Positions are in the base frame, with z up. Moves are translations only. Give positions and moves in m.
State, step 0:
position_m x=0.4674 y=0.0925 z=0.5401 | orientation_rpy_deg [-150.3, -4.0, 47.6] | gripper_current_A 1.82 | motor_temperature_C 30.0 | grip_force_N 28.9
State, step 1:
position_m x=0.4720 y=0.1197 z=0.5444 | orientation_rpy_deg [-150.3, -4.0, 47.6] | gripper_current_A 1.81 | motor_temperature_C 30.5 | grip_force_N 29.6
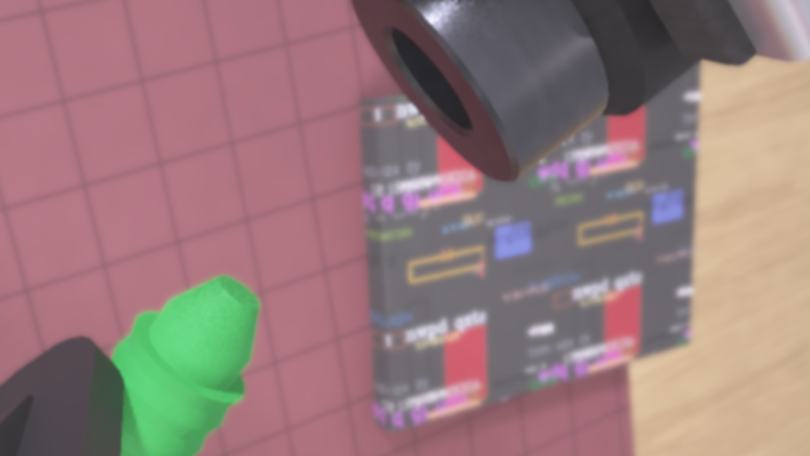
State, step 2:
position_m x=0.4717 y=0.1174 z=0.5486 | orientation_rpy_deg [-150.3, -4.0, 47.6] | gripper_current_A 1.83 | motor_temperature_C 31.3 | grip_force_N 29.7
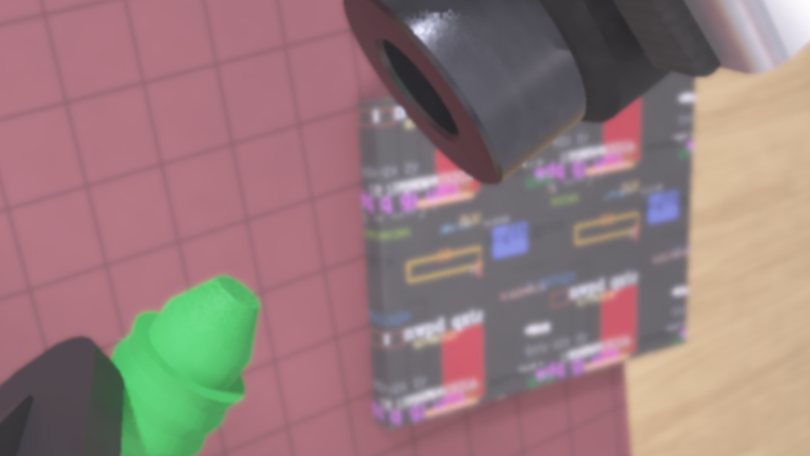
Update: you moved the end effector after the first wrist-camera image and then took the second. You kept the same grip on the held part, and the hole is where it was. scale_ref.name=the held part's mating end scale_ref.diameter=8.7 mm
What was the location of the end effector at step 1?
x=0.4720 y=0.1197 z=0.5444
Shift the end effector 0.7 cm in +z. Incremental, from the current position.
x=0.0000 y=0.0000 z=0.0070
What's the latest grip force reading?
29.7 N
